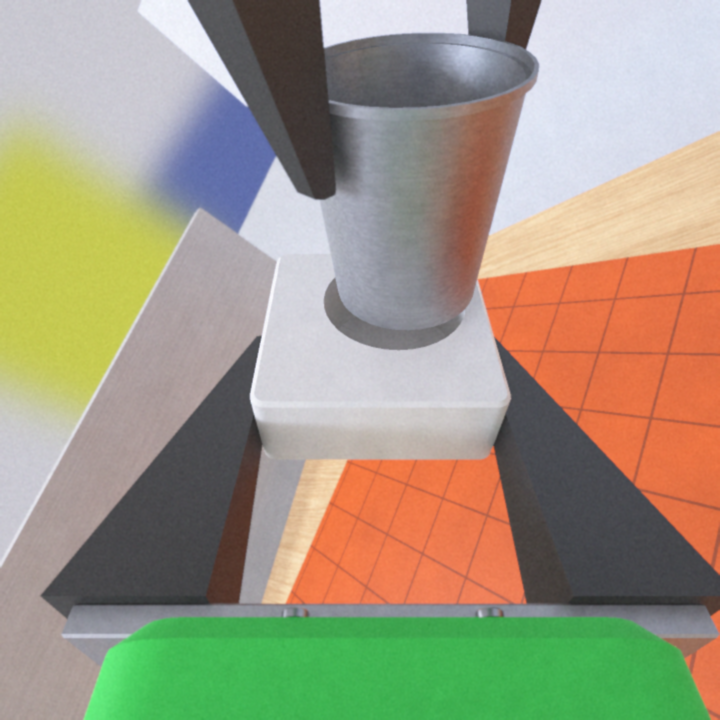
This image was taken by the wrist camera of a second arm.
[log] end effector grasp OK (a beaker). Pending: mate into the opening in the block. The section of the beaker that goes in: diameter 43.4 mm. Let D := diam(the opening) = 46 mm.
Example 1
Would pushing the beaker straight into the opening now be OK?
No. Swing the beaker's tail end 3° right, pivoting on its leading end. Shift the beaker 3.2 mm left and 2.9 mm closer to the camera. Then guide it straight in.
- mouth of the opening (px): (394, 299)
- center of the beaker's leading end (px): (405, 283)
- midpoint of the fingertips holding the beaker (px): (412, 153)
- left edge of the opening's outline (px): (324, 294)
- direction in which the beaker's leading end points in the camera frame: [0.05, 0.69, 0.72]
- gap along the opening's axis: 4.4 mm
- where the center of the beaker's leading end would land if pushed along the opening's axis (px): (404, 294)
